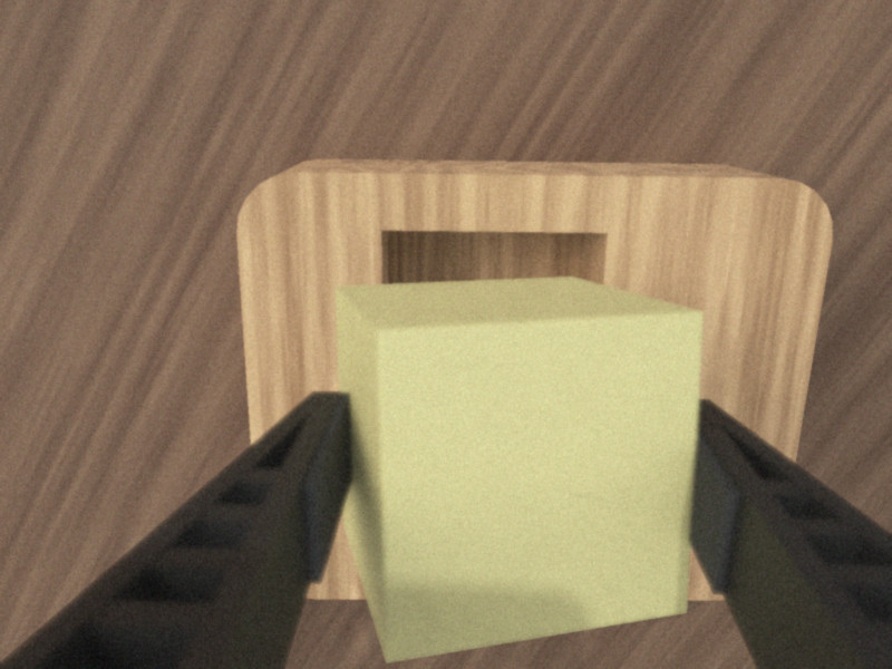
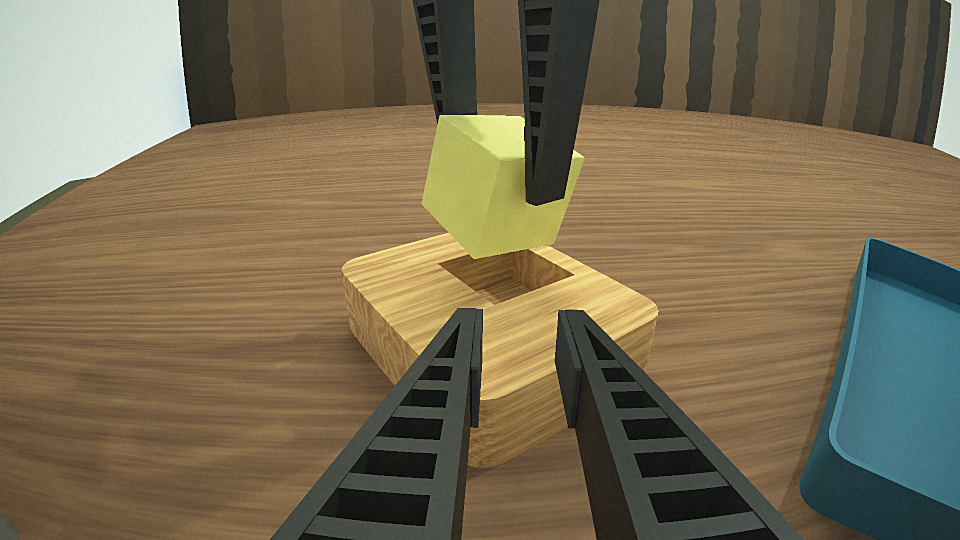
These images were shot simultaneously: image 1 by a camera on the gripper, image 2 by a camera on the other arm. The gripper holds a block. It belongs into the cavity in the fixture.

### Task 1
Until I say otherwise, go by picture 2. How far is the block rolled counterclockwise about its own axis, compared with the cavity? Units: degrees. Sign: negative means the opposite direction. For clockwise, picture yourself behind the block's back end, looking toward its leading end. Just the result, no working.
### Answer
0.4
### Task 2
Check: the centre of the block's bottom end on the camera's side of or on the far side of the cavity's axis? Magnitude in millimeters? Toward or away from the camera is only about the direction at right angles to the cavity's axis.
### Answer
3 mm to the far side
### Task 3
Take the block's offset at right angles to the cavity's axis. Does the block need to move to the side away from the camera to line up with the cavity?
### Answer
No
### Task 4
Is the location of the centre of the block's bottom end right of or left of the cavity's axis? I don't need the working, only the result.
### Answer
Left
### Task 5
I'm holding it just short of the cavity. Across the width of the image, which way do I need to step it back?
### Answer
To the right.
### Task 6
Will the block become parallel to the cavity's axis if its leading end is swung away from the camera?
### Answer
No
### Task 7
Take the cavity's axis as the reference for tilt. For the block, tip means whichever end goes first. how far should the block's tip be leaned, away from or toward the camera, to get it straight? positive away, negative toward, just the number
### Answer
-7.3°
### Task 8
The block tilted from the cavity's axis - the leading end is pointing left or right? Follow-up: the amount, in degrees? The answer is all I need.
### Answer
13.5 deg left
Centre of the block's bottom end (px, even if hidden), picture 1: (458, 399)
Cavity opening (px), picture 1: (491, 339)
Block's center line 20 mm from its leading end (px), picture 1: (496, 436)
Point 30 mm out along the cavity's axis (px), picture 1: (505, 400)
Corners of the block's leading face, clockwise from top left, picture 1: (337, 288), (568, 279), (563, 495), (346, 521)
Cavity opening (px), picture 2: (505, 269)
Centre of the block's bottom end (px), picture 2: (487, 224)
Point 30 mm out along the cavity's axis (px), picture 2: (506, 199)
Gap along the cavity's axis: 19 mm
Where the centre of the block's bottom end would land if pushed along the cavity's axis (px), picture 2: (486, 266)
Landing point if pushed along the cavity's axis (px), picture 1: (455, 361)
